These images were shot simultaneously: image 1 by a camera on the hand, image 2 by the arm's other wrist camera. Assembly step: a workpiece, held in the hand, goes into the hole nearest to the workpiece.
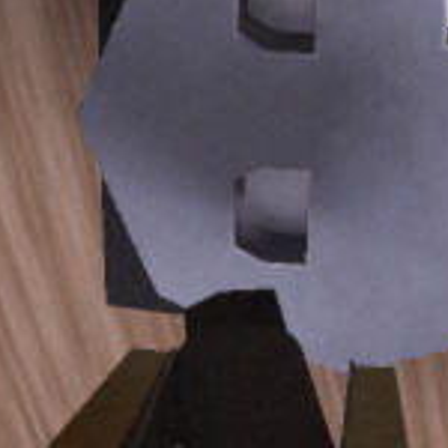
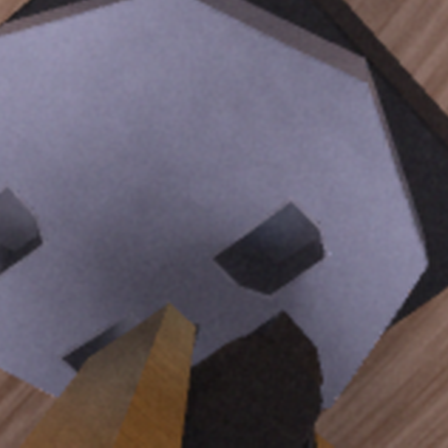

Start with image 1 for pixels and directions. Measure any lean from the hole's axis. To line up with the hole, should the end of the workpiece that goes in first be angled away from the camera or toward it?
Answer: toward

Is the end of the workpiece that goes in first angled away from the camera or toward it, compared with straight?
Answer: away

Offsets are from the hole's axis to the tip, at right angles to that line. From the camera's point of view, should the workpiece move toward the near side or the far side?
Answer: Toward the near side.

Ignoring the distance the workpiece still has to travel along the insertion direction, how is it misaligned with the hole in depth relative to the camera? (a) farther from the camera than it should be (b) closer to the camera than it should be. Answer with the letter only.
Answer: a

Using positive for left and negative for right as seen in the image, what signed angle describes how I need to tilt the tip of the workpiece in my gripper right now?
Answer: -15°

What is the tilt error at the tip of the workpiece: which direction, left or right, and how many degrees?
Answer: Left, 15°
